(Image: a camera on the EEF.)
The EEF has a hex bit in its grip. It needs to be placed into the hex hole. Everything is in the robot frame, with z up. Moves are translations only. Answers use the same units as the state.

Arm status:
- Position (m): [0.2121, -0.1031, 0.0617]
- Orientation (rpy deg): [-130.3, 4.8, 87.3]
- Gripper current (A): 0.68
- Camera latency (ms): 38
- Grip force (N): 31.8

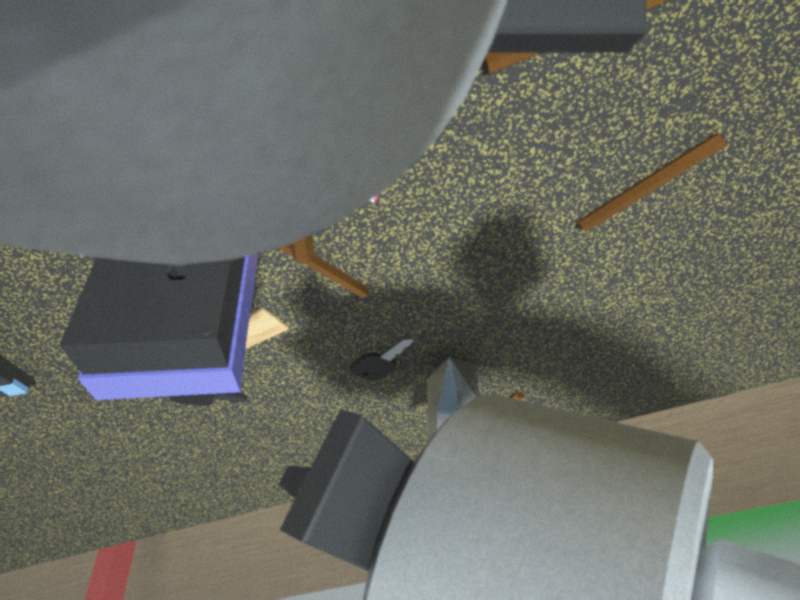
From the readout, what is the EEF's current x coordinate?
0.2121
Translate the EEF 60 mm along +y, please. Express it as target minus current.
[0.0000, 0.0600, 0.0000]
